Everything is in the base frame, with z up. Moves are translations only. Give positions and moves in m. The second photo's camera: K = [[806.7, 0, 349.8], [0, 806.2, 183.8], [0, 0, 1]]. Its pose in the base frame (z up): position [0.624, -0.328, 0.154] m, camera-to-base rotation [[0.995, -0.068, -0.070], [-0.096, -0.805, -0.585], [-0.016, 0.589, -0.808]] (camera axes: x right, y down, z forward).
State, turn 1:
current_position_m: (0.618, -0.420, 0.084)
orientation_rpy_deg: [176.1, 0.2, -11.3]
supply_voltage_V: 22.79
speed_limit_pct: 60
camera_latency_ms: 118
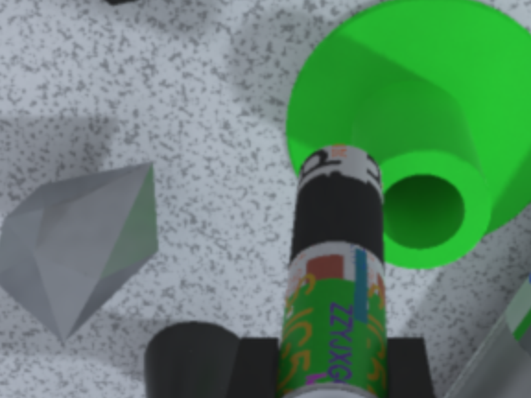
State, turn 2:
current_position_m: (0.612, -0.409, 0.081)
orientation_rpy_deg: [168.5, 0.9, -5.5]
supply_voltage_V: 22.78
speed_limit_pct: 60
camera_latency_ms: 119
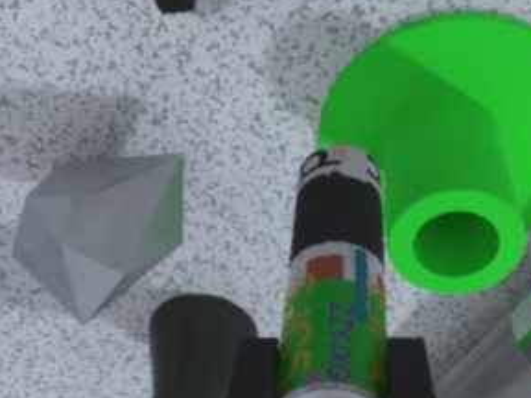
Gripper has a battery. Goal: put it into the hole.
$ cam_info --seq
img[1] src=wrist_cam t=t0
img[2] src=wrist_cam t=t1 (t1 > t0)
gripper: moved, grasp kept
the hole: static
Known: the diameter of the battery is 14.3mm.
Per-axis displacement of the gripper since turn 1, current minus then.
(-0.006, 0.011, -0.003)
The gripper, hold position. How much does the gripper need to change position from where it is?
(0.000, 0.000, 0.000)
